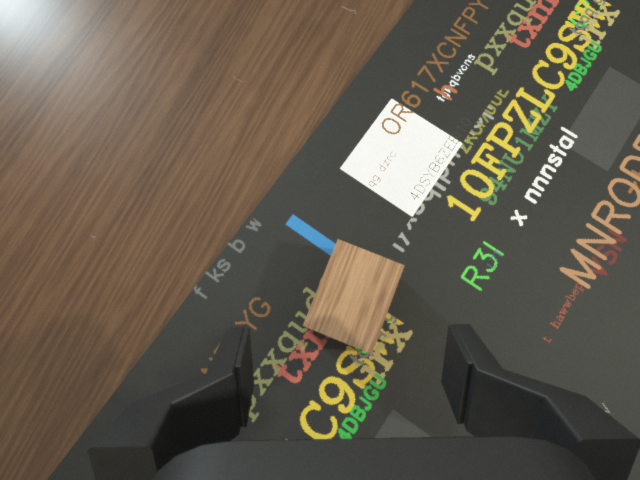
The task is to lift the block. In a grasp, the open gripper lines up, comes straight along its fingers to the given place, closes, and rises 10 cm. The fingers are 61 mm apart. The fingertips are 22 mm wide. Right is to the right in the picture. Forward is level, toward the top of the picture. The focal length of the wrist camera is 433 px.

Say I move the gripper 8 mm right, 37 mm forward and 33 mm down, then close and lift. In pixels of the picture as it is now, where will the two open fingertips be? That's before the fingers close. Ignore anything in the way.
[285, 259] and [435, 257]

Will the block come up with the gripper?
Yes.

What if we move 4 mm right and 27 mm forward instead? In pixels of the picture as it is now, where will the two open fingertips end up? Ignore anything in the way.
[265, 272] and [450, 269]
